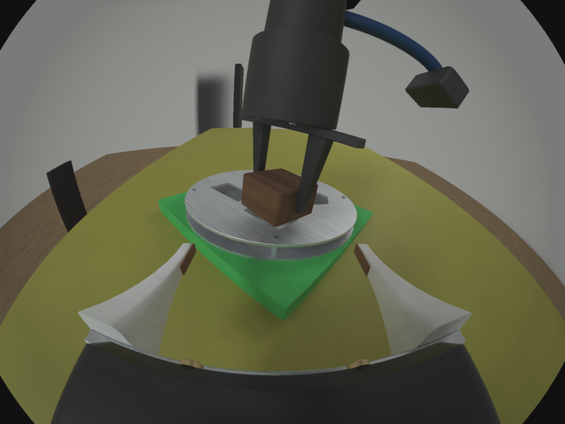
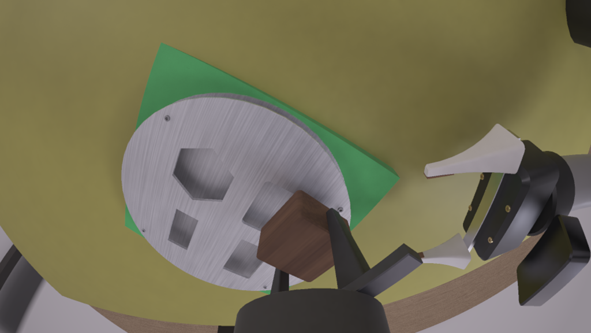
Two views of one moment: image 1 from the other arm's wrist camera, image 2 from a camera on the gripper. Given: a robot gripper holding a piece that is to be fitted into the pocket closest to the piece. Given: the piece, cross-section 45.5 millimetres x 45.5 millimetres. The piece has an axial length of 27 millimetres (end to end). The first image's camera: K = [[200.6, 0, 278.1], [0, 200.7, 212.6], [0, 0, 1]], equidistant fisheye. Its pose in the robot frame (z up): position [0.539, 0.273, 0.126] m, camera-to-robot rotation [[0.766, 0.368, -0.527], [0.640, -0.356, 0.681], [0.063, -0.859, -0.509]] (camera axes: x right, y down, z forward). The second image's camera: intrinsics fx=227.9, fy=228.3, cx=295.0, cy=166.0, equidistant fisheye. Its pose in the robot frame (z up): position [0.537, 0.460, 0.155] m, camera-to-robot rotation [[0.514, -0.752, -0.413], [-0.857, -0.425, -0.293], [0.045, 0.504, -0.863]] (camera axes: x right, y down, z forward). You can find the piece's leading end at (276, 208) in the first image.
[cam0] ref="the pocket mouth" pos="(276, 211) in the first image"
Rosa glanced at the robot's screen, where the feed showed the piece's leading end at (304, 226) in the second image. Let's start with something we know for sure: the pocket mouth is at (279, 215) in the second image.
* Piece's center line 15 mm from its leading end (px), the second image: (304, 241)
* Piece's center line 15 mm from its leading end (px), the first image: (279, 192)
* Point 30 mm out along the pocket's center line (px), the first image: (279, 182)
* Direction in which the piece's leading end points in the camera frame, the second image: [0.00, -0.44, 0.90]
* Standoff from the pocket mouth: 13 mm

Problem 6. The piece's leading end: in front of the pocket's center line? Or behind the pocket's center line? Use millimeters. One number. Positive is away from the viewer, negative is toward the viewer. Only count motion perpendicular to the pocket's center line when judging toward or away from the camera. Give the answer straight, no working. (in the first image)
-18
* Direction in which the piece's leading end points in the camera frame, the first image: [-0.14, 0.87, 0.48]
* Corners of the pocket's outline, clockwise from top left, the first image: (242, 210), (273, 198), (308, 213), (279, 230)
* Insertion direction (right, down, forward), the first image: [-0.11, 0.88, 0.45]
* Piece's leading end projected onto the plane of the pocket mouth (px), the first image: (275, 221)
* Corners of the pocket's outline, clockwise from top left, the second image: (266, 179), (322, 208), (290, 244), (240, 222)
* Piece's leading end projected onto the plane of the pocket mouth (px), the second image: (304, 214)

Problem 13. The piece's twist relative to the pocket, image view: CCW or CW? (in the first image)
CW
